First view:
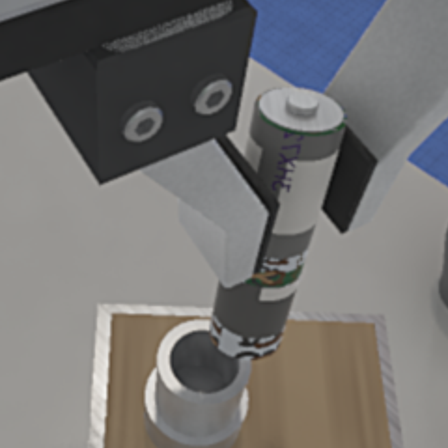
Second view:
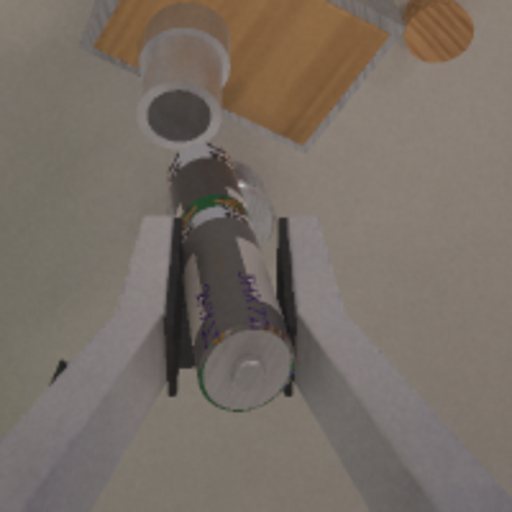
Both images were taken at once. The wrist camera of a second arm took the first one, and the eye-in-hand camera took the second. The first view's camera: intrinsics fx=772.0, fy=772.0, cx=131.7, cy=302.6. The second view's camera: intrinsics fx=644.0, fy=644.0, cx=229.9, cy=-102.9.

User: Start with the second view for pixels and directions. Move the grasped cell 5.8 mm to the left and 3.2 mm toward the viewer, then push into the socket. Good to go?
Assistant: Not yet. Swing the grasped cell's tail end 9.3 degrees to the left and 13.5 degrees away from the viewer, pivoting on its tip. Then make that move, and guide it straight in.

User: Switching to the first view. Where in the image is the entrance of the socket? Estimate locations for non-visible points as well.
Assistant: (204, 360)

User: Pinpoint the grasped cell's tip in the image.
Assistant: (244, 334)

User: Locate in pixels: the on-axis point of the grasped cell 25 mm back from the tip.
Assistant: (269, 236)

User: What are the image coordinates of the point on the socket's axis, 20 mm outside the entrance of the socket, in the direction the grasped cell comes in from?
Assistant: (214, 314)

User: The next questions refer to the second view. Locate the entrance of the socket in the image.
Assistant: (179, 116)

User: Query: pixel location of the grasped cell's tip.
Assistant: (200, 172)

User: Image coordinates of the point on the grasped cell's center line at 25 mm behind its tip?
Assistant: (218, 250)

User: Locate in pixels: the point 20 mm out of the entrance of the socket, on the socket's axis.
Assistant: (171, 182)

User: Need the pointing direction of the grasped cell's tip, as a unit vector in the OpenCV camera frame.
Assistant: [-0.18, -0.15, 0.97]

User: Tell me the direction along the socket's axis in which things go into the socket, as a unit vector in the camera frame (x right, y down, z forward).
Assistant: [0.00, -0.36, 0.93]

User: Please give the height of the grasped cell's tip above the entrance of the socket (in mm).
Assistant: 13.4

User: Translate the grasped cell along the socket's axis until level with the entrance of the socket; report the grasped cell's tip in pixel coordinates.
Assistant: (202, 129)

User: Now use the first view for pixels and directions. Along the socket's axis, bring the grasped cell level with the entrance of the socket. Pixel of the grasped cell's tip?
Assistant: (235, 364)
